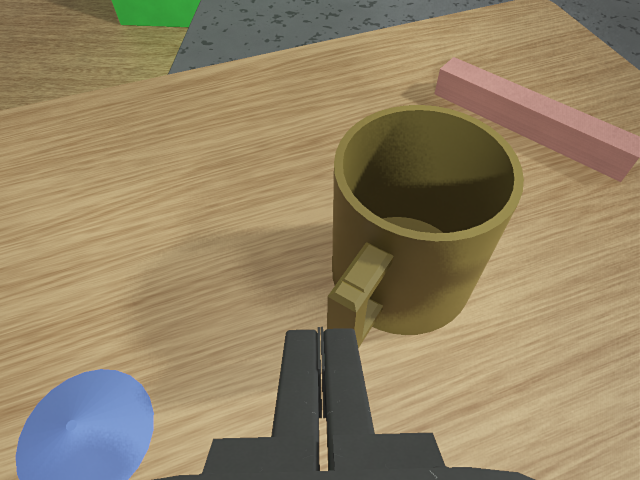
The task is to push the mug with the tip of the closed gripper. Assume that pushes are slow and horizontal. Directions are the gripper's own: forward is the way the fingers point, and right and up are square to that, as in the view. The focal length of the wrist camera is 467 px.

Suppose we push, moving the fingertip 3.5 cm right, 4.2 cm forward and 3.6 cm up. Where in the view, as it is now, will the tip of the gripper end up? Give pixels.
(406, 211)

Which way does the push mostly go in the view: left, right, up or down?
up

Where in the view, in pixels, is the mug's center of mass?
(404, 242)

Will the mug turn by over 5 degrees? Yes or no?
No

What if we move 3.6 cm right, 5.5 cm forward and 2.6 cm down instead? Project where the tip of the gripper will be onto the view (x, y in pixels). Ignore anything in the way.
(401, 341)

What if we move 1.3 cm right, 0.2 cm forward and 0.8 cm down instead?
(361, 365)

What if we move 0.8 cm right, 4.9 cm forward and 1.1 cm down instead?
(338, 318)

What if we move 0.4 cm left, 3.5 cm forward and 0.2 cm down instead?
(310, 312)

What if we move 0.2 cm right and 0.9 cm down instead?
(327, 374)

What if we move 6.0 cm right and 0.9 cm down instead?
(504, 369)
